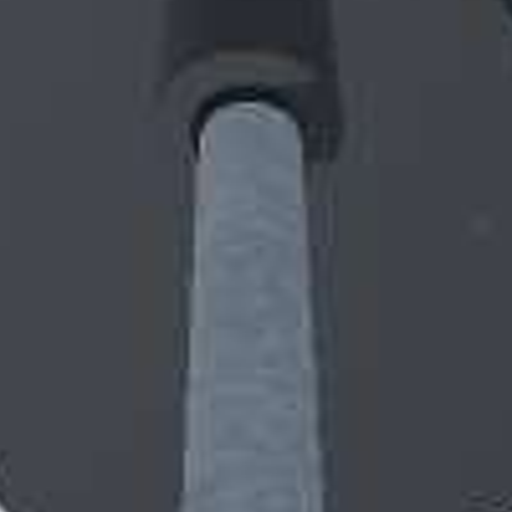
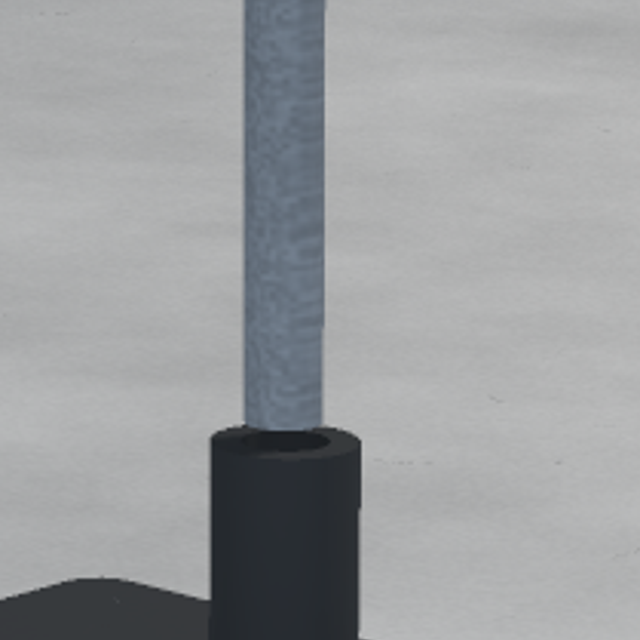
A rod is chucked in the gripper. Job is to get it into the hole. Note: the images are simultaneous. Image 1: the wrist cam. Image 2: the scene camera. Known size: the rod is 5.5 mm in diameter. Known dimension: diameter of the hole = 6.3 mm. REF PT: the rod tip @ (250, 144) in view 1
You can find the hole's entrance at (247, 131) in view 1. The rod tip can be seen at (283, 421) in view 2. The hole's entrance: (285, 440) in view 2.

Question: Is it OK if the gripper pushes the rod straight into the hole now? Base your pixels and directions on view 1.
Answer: Yes. It's lined up and straight, so slide it straight in.
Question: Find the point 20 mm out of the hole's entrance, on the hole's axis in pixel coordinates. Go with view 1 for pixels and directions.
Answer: (246, 339)
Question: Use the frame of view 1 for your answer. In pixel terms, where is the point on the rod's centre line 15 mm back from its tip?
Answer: (251, 296)
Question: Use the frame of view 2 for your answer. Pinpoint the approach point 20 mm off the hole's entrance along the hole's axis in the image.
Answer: (287, 154)
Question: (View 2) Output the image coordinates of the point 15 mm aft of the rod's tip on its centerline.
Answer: (284, 206)
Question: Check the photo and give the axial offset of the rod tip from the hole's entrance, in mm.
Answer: 1
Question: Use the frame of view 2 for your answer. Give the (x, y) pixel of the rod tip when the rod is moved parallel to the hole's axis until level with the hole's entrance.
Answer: (283, 440)
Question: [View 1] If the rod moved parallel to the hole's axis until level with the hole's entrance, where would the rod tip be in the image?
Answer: (250, 132)
